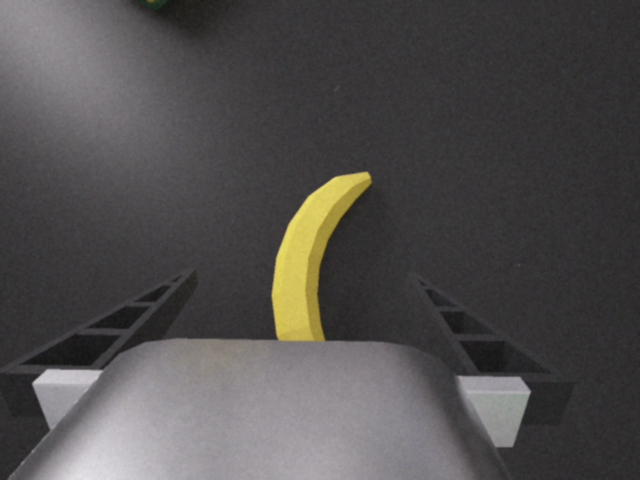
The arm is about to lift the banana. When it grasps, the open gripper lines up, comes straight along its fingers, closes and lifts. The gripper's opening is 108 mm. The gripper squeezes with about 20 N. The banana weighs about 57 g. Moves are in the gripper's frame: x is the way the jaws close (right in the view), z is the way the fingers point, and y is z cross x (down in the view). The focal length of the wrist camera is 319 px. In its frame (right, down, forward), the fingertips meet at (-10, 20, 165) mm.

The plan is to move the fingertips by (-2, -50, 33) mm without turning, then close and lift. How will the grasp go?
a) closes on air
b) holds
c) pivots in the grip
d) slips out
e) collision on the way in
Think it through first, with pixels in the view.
Open fingertips: (203, 170) and (396, 173)
Their height above the table: 50 mm
Way in: clear.
Between the pads: nothing. They close 37 mm to the side of it.
Answer: a

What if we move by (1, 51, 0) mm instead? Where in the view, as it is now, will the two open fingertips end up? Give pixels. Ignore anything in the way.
(209, 356) and (397, 359)

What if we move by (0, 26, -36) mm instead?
(174, 367) and (418, 371)
